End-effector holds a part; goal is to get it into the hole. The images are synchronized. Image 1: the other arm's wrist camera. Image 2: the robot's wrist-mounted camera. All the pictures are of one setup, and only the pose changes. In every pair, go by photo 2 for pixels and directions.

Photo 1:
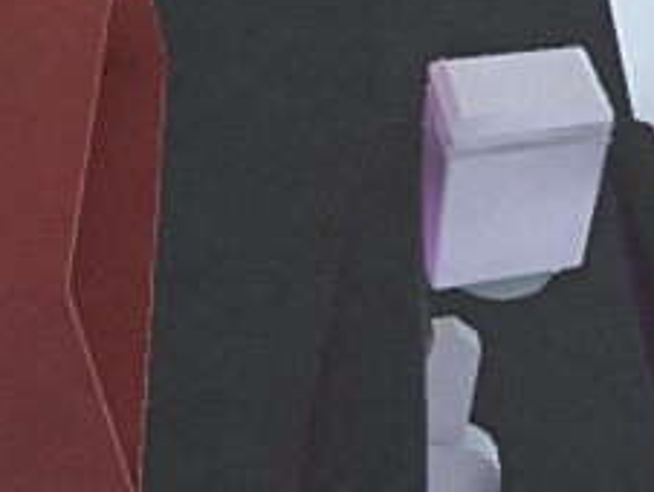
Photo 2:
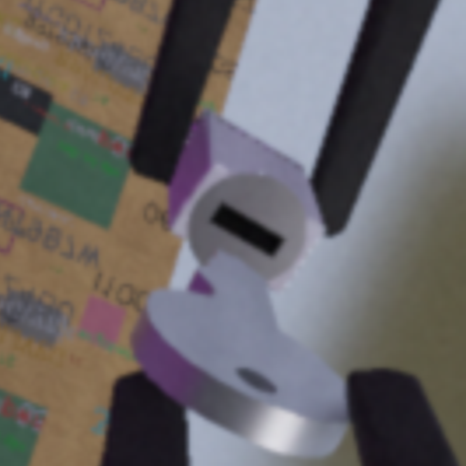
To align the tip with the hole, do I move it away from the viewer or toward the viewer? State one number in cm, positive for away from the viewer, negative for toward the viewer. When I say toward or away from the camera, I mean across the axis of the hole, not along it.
0.29
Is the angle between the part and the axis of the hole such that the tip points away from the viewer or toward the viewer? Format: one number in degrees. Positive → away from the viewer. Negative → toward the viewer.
5
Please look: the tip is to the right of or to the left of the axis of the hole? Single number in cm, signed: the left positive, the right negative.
0.35
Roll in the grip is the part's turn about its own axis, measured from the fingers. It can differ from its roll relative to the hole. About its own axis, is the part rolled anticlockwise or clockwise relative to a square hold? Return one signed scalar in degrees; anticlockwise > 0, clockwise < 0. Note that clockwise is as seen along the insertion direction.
-25
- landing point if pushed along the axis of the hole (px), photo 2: x=215, y=213
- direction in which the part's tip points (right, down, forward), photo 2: [-0.08, -0.13, 0.99]

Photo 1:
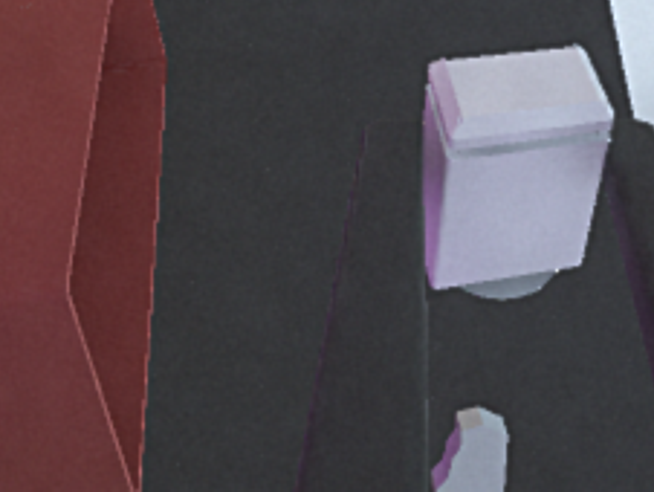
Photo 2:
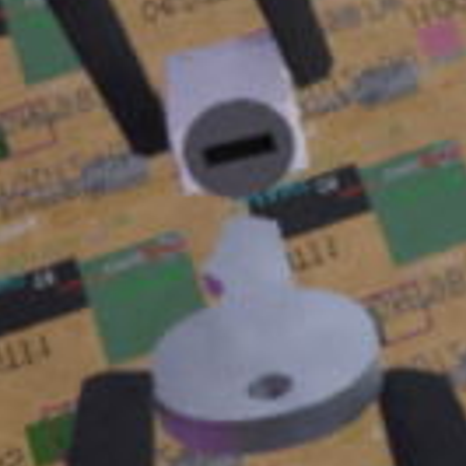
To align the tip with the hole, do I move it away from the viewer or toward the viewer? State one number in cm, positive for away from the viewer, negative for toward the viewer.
0.46
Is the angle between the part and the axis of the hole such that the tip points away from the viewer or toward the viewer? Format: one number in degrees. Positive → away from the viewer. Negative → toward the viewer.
7
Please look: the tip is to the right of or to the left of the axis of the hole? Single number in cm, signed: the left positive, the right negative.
0.19
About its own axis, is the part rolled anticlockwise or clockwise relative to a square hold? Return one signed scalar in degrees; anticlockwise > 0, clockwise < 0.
13
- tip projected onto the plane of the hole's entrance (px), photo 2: x=219, y=120
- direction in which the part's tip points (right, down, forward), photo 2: [-0.10, -0.26, 0.96]

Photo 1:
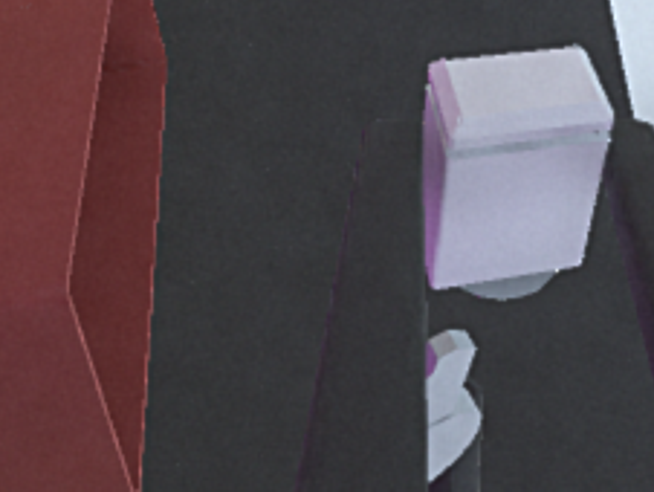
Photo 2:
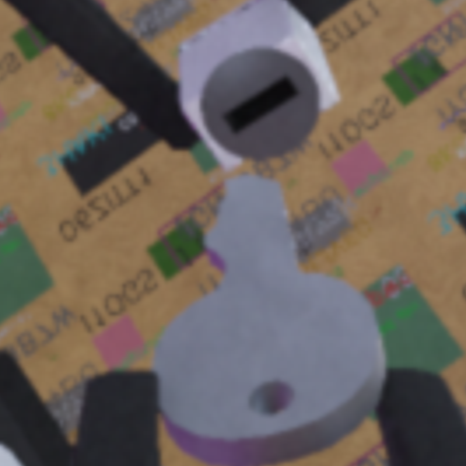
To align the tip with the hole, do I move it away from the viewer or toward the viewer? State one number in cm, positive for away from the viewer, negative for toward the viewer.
-0.17
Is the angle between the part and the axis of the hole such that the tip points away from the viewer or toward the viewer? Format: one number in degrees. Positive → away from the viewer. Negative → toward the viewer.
-8
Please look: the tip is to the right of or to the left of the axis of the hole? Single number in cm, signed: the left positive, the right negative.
0.42
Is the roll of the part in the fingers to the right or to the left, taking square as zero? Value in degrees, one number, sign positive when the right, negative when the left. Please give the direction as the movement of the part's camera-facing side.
-16
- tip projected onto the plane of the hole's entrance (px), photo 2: x=229, y=123
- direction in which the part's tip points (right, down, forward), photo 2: [-0.10, -0.42, 0.90]
